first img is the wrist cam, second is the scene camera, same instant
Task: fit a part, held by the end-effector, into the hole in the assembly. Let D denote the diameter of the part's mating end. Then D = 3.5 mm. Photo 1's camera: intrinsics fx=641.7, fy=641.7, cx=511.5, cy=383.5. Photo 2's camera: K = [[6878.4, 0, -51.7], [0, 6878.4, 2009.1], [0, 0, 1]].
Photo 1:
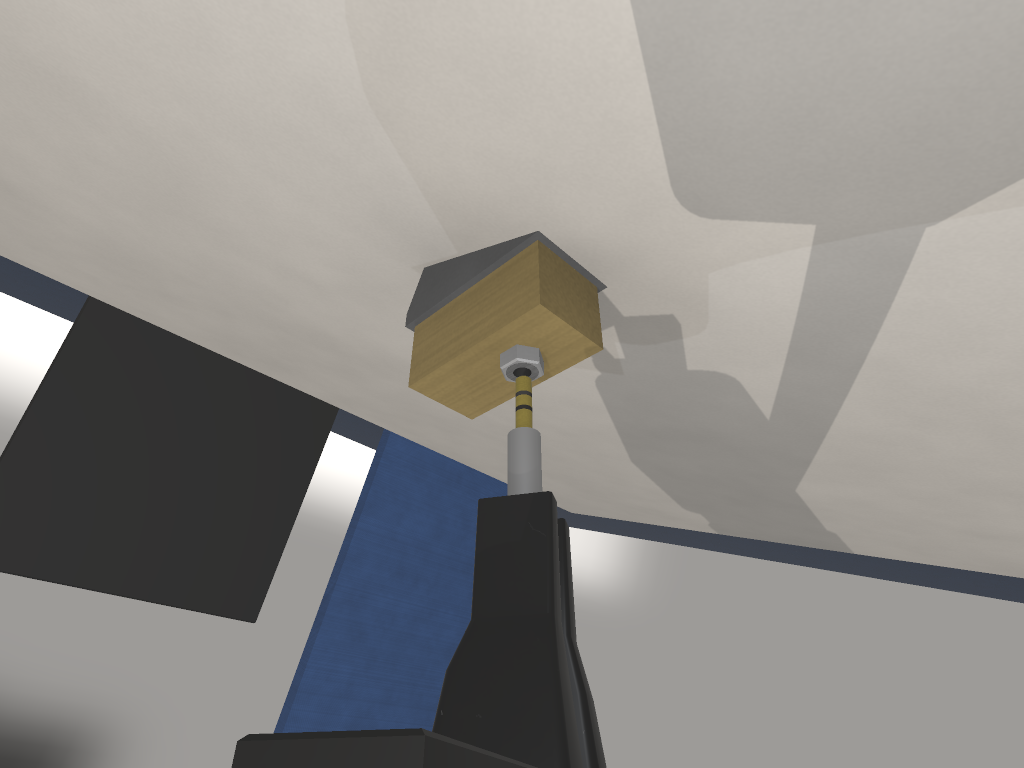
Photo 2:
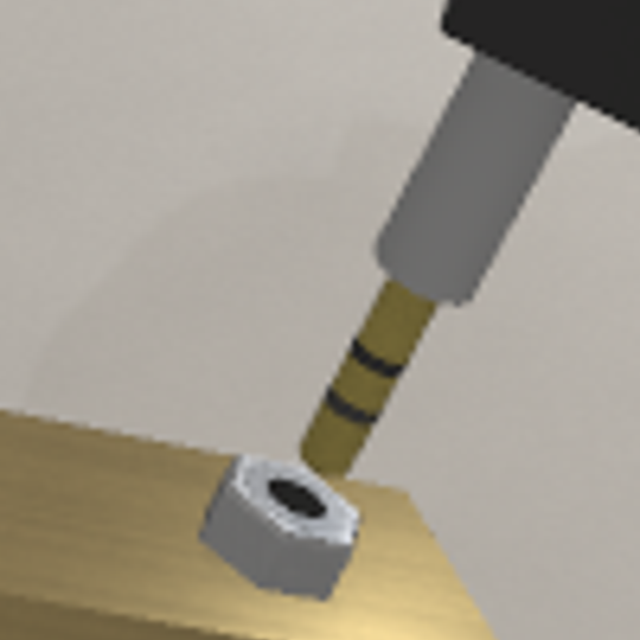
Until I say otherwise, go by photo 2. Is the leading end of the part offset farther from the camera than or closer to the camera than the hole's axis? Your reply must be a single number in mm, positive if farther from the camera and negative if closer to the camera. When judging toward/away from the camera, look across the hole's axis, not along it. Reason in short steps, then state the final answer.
Photo 2: tip at (320, 465), hole at (296, 498)
Photo 1: tip at (523, 378), hole at (522, 372)
Let g be the gap along the axis, d the offset away from photo 2's camera, and s the offset to the right in photo 2
s ≈ 0.3 mm
In photo 2 it looks 2.4 mm out along the axis: 0.91 g + 0.42 d = 2.4
In photo 1 it looks 1.3 mm out along the axis: 0.81 g - 0.58 d - 0.07 s = 1.3
Solving: g = 2.2 mm, d = 0.9 mm
Final answer: 0.9
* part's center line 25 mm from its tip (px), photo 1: (524, 485)
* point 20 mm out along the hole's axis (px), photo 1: (523, 454)
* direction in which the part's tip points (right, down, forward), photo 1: [0.00, -0.82, 0.57]
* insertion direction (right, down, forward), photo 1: [0.00, -0.82, 0.57]
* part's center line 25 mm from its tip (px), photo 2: (507, 113)
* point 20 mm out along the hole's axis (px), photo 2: (443, 220)
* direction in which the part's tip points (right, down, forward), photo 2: [-0.40, 0.69, 0.61]
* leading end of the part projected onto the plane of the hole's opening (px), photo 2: (304, 496)
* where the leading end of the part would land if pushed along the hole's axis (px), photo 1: (523, 370)
